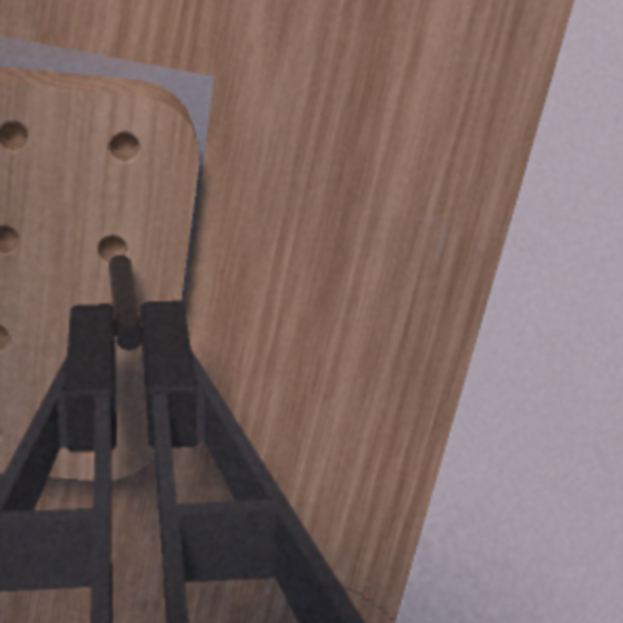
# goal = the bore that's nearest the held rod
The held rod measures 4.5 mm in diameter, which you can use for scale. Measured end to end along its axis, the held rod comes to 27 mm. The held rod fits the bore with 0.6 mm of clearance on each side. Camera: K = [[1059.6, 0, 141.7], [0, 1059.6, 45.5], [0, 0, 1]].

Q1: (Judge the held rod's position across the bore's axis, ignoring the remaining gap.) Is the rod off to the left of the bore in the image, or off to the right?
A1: It's off to the right.

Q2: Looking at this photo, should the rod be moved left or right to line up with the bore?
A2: It should be moved left.

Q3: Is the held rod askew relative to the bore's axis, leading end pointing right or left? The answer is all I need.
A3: left

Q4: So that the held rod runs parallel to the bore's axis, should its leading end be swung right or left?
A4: right
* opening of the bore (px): [112, 250]
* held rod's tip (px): [120, 265]
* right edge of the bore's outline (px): [127, 249]
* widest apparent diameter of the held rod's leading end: 24 px
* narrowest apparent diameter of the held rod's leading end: 22 px
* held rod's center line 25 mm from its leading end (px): [128, 332]
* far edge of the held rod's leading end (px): [120, 276]
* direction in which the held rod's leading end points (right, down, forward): [-0.08, -0.24, 0.97]
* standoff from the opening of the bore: 6 mm
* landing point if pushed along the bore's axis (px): [119, 252]
